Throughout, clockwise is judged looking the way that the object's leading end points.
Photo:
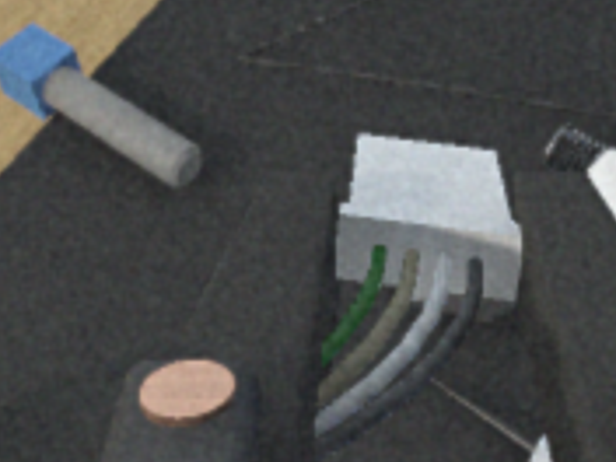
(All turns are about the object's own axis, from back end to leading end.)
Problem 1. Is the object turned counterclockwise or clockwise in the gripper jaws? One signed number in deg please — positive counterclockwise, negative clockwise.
-8
